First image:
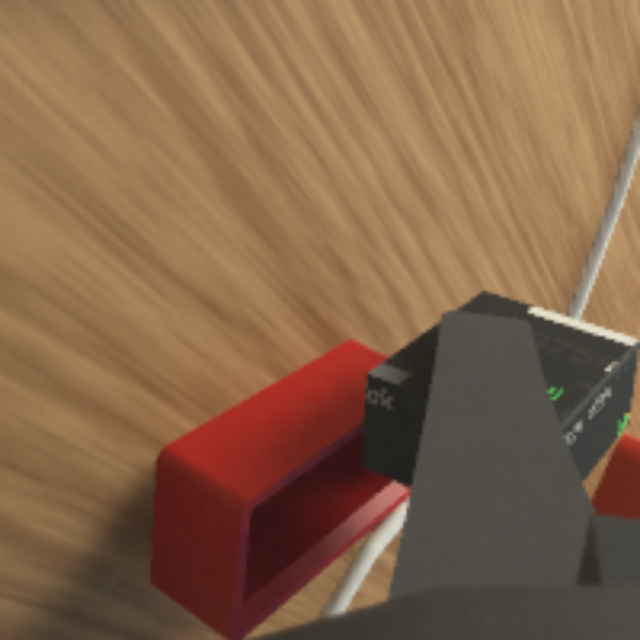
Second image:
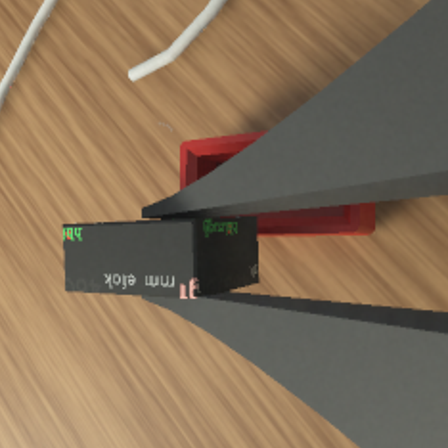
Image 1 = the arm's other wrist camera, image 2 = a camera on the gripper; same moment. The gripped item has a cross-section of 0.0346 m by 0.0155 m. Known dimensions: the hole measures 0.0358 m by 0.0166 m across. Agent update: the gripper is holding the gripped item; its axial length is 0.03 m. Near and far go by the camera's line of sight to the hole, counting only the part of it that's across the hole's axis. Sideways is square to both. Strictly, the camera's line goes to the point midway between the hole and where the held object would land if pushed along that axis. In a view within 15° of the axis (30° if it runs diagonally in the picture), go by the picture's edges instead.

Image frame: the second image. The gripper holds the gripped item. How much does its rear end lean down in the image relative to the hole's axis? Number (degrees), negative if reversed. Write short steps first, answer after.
Leading end at (193, 249)
20 mm back along its center line: (148, 255)
If it were straight, that would be at (152, 248)
The difference has a component of 7.4 px down in the image
At about 4.48 px/mm, that's 7.4 / 4.48 = 1.7 mm
Its rear end leans asin(1.7 / 20) = 5° that way, so its leading end points up in the image
Answer: 5

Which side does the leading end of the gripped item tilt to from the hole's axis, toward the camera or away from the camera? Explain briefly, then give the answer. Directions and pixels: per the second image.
If it were straight, the gripped item would be seen about 27° from end-on
It's seen about 30° from end-on
Its rear end leans 30 - 27 = 3° away from the camera, so its leading end points toward the camera
Answer: toward

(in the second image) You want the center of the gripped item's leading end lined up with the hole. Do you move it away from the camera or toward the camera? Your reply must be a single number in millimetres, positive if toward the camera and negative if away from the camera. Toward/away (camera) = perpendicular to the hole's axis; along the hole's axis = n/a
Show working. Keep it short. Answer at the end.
The second image: leading end at (193, 249), hole at (261, 182)
The first image: leading end at (425, 370), hole at (340, 498)
Let g be the gap along the axis, d the offset away from the second image's camera, and s the offset downward in the second image
s ≈ 18.1 mm
In the second image it looks 10.7 mm out along the axis: 0.37 g + 0.92 d - 0.16 s = 10.7
In the first image it looks 1.7 mm out along the axis: 0.89 g + 0.36 d - 0.27 s = 1.7
Solving: g = 1.7 mm, d = 14.1 mm
Answer: 14.1

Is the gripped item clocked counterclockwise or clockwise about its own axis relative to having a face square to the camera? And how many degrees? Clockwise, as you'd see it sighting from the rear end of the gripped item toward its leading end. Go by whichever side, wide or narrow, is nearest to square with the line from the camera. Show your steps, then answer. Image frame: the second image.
Across its leading end, its midline runs from (192, 220) to (194, 278)
Square to the camera, that would run from (189, 220) to (197, 278)
So it's rolled about 7° clockwise
Answer: clockwise, 7°

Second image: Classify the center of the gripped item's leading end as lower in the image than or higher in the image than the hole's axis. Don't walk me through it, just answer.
lower
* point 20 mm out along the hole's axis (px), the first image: (447, 563)
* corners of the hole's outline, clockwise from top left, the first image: (260, 514), (415, 402), (403, 485), (251, 611)
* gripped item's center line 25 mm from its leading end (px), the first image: (566, 422)
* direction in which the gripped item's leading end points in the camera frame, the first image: [-0.87, -0.20, 0.46]
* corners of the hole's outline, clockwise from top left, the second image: (193, 154), (341, 139), (341, 215), (193, 220)
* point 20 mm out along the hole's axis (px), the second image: (226, 172)
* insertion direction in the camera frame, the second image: [0.58, 0.01, 0.81]
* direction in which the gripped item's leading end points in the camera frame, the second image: [0.62, -0.07, 0.78]
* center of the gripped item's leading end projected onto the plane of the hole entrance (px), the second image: (196, 249)
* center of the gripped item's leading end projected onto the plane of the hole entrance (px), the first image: (417, 366)
